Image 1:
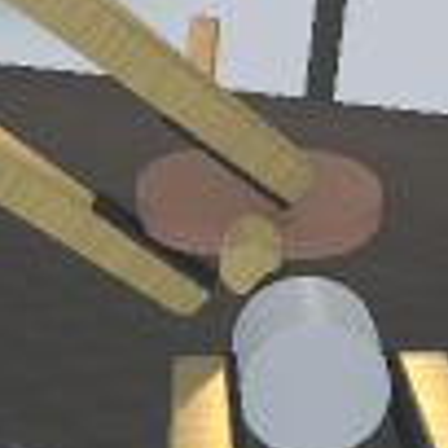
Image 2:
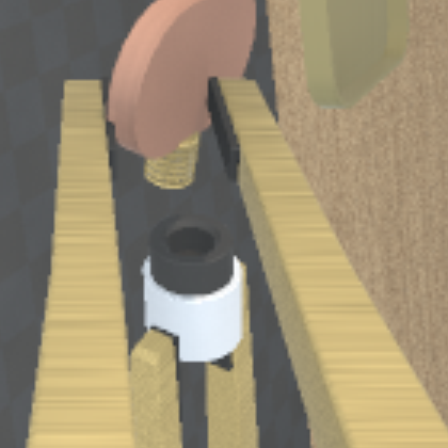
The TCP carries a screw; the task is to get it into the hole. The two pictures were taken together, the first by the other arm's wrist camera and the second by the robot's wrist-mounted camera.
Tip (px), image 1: (249, 271)
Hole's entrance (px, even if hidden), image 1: (298, 316)
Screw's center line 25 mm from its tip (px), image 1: (257, 199)
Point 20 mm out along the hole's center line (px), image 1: (287, 263)
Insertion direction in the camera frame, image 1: [-0.02, 0.40, -0.92]
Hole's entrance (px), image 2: (190, 237)
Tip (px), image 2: (168, 175)
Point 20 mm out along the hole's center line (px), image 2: (187, 154)
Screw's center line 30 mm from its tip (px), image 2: (190, 37)
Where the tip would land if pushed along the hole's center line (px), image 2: (171, 252)
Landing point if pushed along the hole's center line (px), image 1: (256, 320)
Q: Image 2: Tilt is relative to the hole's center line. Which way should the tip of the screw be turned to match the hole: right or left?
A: Right
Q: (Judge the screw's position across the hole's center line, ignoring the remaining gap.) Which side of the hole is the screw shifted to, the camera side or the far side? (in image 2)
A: The camera side, 5.0 mm.
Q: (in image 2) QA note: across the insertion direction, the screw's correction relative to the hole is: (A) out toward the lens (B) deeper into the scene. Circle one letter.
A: B
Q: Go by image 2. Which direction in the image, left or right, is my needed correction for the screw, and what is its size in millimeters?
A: Right, 3.9 mm
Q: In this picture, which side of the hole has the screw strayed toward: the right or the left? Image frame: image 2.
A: It has strayed toward the left.
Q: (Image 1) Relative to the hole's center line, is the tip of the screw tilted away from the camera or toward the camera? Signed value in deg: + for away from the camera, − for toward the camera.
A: 6.4
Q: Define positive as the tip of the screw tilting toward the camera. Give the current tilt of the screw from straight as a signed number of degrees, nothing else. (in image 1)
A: -6.4
